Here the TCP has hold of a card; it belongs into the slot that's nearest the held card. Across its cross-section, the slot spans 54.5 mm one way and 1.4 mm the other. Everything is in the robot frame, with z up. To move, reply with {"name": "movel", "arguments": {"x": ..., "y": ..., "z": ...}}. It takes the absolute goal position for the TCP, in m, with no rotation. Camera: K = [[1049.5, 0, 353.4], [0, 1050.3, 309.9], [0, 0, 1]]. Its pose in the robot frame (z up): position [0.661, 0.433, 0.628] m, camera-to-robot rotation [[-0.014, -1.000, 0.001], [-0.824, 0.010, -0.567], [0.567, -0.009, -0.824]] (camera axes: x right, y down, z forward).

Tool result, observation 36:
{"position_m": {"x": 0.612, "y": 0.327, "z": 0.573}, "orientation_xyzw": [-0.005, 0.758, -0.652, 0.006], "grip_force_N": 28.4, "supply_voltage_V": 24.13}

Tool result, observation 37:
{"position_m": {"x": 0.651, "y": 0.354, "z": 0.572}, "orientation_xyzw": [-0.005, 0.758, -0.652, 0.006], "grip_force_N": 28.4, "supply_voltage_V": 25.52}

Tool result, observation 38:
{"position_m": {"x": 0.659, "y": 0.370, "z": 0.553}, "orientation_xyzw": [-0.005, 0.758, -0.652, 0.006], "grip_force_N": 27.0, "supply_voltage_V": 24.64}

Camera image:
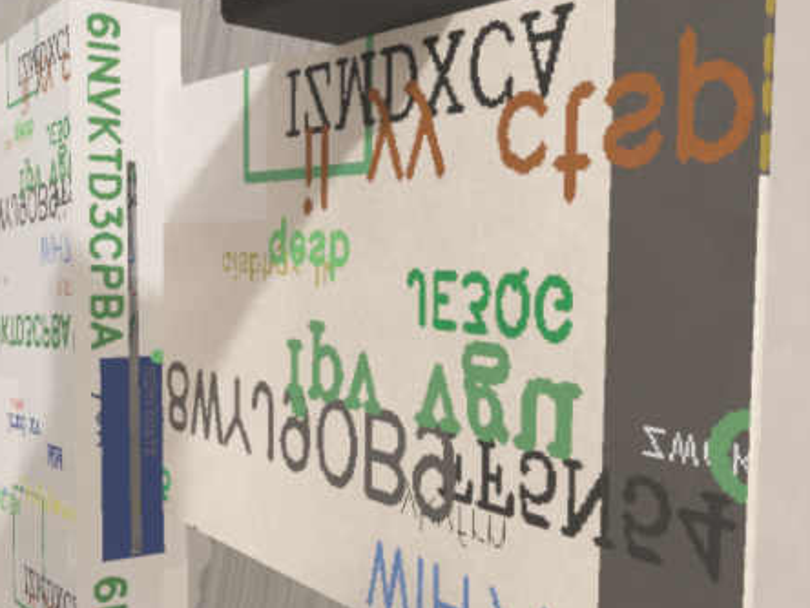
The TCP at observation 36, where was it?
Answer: {"x": 0.612, "y": 0.327, "z": 0.573}
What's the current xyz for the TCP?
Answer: {"x": 0.659, "y": 0.370, "z": 0.553}
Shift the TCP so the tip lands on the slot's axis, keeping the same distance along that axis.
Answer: {"name": "movel", "arguments": {"x": 0.652, "y": 0.369, "z": 0.553}}
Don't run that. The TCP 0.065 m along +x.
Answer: {"name": "movel", "arguments": {"x": 0.724, "y": 0.370, "z": 0.553}}
